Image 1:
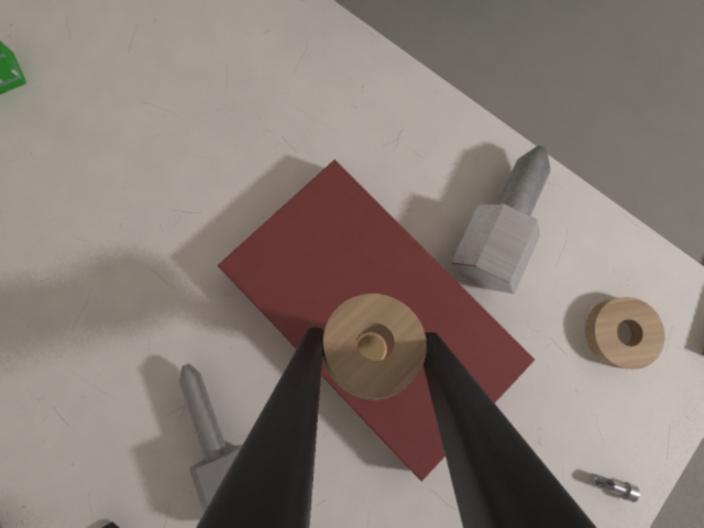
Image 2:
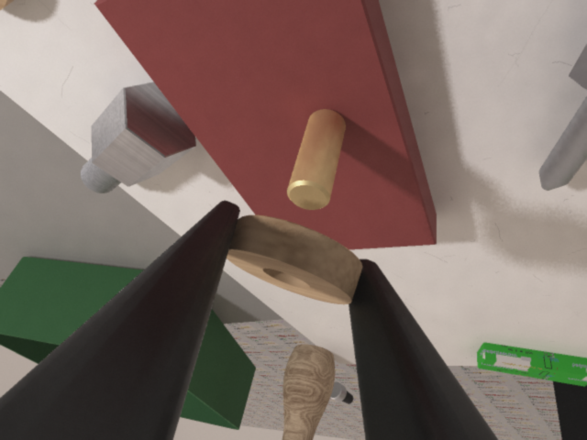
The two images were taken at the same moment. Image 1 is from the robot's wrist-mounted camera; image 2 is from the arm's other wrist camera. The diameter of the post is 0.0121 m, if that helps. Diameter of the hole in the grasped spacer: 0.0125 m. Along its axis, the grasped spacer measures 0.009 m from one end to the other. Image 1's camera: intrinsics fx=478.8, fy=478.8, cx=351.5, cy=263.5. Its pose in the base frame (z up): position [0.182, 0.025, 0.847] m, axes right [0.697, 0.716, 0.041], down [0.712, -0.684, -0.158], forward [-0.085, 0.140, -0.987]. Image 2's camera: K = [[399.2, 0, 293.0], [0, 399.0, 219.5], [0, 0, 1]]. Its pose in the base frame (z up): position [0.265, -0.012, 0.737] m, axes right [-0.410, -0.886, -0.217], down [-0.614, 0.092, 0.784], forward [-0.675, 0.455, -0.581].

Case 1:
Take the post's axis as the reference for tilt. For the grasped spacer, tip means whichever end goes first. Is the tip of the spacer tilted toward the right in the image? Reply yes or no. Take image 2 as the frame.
yes

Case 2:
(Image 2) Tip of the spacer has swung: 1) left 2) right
2

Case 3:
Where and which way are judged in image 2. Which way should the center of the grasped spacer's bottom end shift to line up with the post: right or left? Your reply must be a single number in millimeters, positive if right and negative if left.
-0.9

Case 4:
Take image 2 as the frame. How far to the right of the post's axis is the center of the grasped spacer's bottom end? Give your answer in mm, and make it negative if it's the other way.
0.9

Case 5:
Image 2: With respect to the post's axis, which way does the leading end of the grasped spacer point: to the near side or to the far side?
Near side
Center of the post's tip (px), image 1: [370, 348]
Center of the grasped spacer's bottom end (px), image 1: [371, 349]
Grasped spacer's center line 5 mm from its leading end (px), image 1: [373, 345]
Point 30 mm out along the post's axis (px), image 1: [378, 350]
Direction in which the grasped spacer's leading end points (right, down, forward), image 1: [-0.09, 0.45, 0.89]
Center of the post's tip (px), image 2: [307, 197]
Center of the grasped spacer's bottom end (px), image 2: [298, 245]
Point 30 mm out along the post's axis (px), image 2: [282, 295]
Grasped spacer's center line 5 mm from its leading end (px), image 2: [291, 264]
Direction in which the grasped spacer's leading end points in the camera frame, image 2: [0.35, -0.88, 0.32]
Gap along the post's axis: 15.6 mm
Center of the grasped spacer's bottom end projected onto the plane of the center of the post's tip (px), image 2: [310, 199]
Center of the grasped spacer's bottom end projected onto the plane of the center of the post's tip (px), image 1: [368, 348]

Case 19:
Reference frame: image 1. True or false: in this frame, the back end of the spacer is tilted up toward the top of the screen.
True

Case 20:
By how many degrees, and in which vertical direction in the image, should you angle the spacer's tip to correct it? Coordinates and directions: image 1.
18° up
